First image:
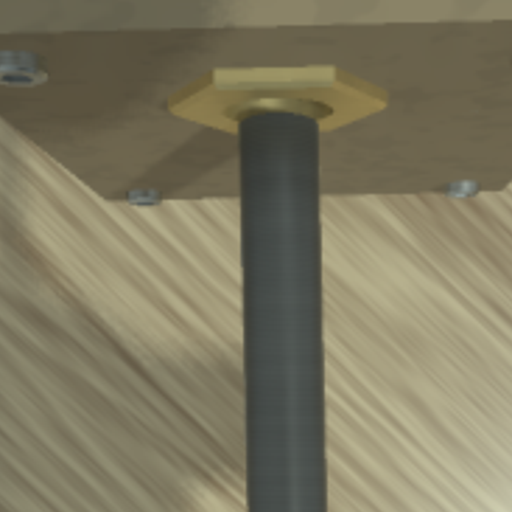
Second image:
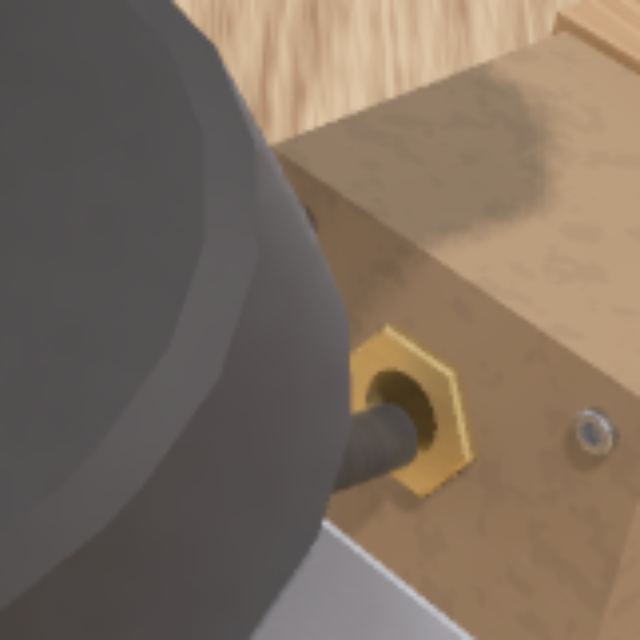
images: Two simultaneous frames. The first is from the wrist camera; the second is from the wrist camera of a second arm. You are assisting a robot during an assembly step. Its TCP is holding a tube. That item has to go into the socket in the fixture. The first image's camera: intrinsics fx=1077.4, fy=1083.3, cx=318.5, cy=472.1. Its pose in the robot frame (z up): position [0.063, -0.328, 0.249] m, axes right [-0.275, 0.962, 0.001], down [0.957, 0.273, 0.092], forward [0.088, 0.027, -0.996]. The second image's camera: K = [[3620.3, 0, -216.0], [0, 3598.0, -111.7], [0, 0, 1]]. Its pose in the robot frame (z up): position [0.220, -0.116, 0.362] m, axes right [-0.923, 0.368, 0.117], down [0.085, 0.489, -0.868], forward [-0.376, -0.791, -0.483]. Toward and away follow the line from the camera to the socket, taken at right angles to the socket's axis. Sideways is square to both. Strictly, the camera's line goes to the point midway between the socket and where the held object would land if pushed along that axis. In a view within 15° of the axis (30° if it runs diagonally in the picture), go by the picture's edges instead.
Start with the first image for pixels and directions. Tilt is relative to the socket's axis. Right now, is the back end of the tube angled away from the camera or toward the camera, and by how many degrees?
Toward the camera, 6 degrees
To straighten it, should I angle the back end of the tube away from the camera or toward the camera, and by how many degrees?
Away from the camera, 6 degrees
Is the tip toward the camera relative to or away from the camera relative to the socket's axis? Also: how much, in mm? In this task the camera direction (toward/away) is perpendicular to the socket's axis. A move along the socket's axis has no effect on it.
2.5 mm away
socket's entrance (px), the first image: [278, 112]
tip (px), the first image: [278, 126]
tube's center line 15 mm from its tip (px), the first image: [282, 317]
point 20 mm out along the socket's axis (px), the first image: [285, 376]
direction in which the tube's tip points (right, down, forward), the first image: [-0.02, -1.00, 0.01]
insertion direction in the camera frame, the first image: [-0.03, -1.00, -0.09]
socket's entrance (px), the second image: [400, 413]
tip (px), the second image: [391, 435]
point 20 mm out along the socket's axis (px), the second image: [251, 483]
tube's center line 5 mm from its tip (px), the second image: [356, 448]
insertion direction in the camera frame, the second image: [0.77, -0.23, 0.60]
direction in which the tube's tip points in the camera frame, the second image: [0.76, -0.14, 0.64]
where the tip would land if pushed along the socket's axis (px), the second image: [394, 434]
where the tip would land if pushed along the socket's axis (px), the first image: [278, 120]
